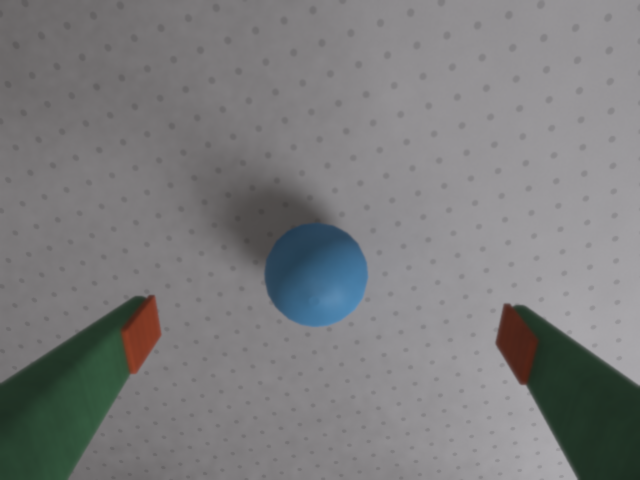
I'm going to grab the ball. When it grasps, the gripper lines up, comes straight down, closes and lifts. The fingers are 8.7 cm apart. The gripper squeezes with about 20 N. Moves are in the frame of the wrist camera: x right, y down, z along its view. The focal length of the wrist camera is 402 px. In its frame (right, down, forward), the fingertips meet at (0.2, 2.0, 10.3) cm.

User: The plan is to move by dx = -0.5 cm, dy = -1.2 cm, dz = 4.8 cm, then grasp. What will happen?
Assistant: It's held firmly, and lifts cleanly.

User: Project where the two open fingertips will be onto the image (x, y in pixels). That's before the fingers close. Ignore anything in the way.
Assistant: (198, 260) and (429, 265)

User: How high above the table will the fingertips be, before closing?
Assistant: 2.1 cm

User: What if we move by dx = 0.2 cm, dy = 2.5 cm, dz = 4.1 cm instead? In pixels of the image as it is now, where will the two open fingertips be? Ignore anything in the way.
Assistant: (209, 362) and (452, 369)
